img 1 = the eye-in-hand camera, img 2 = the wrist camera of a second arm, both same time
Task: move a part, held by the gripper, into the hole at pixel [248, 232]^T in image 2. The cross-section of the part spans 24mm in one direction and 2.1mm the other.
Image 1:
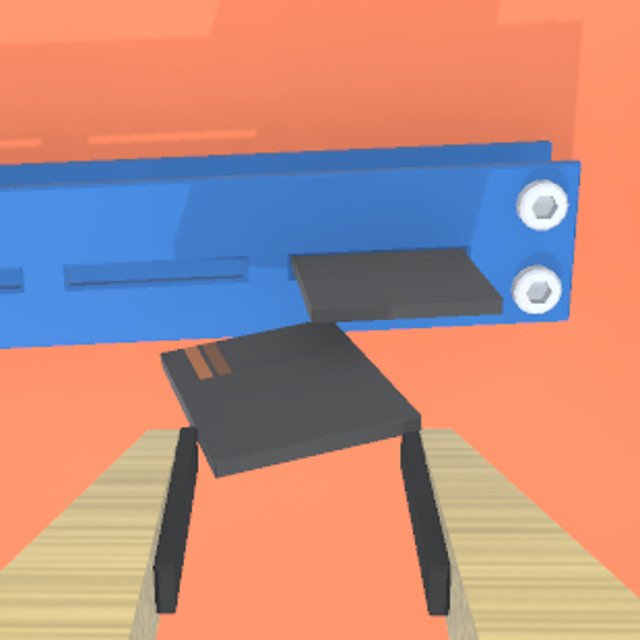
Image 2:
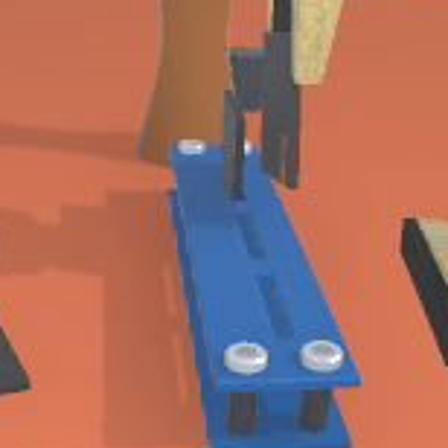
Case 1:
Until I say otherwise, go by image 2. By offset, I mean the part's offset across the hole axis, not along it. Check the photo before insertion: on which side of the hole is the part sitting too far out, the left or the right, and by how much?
The right, 5.5 mm
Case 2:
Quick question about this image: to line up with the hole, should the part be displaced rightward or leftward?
It should be displaced leftward.
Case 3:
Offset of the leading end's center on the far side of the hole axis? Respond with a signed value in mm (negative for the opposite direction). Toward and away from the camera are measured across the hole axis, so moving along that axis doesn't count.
13.1
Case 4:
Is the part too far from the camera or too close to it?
Too far from the camera, by 13.1 mm.
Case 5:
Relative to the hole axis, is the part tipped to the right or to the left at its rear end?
Left
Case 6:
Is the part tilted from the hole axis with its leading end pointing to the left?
No
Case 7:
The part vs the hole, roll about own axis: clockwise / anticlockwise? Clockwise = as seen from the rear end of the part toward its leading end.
Anticlockwise
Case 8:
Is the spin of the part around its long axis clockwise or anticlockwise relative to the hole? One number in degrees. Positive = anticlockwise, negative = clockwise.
5.3
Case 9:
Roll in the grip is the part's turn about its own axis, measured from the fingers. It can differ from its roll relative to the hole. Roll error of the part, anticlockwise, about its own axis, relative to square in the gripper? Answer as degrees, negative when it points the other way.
5.3
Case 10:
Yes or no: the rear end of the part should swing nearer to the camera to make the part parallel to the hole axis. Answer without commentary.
Yes
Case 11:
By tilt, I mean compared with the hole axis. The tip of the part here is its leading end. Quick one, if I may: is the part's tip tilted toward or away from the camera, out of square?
Toward
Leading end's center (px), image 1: (246, 341)
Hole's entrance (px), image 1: (156, 273)
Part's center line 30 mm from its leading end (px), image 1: (314, 439)
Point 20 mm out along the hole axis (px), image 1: (155, 326)
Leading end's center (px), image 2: (278, 179)
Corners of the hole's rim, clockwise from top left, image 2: (234, 210), (247, 210), (264, 257), (250, 258)
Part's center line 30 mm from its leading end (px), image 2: (281, 42)
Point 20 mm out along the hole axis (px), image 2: (254, 142)
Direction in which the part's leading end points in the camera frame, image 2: [-0.01, 0.99, 0.11]
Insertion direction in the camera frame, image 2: [-0.01, 0.96, 0.29]
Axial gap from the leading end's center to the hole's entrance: 7.6 mm
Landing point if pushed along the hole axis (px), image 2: (275, 211)
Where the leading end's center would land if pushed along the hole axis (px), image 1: (242, 321)
